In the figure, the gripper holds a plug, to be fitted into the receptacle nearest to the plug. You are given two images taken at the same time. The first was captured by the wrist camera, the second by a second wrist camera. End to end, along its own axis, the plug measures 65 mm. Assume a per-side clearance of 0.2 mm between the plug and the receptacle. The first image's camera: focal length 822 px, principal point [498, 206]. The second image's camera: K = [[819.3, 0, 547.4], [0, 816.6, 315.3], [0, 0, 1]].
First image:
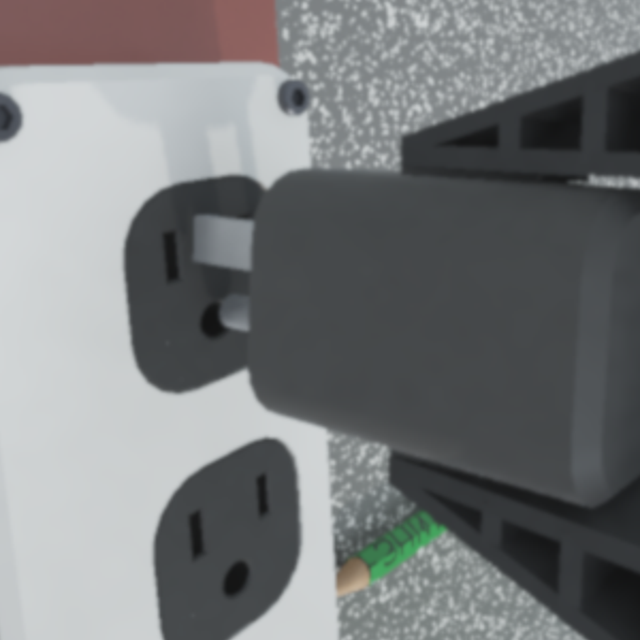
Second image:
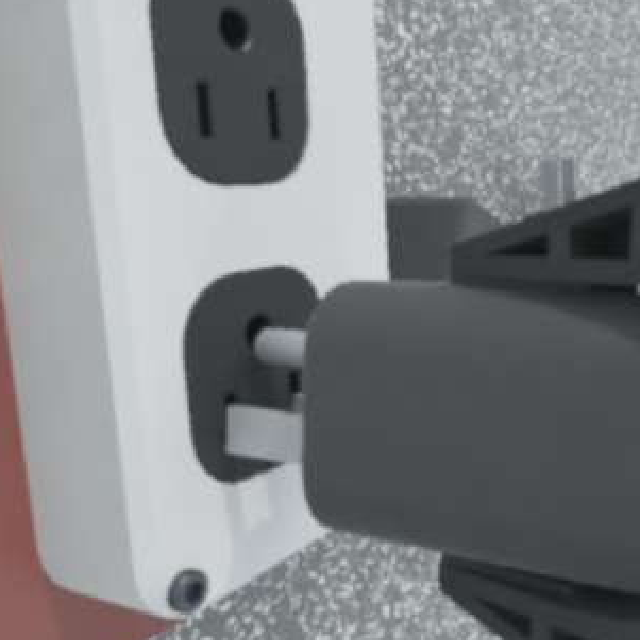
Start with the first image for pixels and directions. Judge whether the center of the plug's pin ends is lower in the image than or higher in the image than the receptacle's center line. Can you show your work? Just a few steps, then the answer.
Tip at [232, 270], receptacle at [213, 281]
Gap along the axis ≈ 1.8 mm
Pushed straight in, it lands at [223, 268]
Its miss has a component of 14.4 px up in the image
Scale that way ≈ 6.9 px/mm
Offset = 14.4 / 6.9 = 2.1 mm
Final answer: Higher
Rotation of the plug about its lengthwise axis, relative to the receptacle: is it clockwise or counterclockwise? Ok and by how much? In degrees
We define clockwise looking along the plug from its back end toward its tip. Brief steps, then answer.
Across its tip, its midline runs from [230, 325] to [233, 214]
Matched to the receptacle, that would run from [236, 323] to [227, 214]
So it's rolled about 8° clockwise
Final answer: Clockwise, 8°
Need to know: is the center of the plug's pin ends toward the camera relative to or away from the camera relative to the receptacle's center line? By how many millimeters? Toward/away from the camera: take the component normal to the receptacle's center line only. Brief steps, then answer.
The first image: tip at [232, 270], receptacle at [213, 281]
The second image: tip at [264, 385], receptacle at [263, 371]
Let g be the gap along the axis, d the offset away from the first image's camera, and s the offset downward in the first image
s ≈ -2.1 mm
In the first image it looks 2.1 mm out along the axis: 0.65 g + 0.76 d + 0.01 s = 2.1
In the second image it looks 0.3 mm out along the axis: 0.73 g - 0.68 d + 0.04 s = 0.3
Solving: g = 1.7 mm, d = 1.3 mm
Final answer: Away, 1.3 mm
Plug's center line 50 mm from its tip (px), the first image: [529, 321]
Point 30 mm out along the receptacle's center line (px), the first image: [372, 310]
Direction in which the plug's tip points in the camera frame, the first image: [-0.85, -0.08, 0.52]
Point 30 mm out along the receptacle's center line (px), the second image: [440, 391]
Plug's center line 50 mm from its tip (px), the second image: [589, 424]
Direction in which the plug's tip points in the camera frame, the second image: [-0.91, -0.06, 0.41]
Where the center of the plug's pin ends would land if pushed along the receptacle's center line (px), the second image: [254, 384]
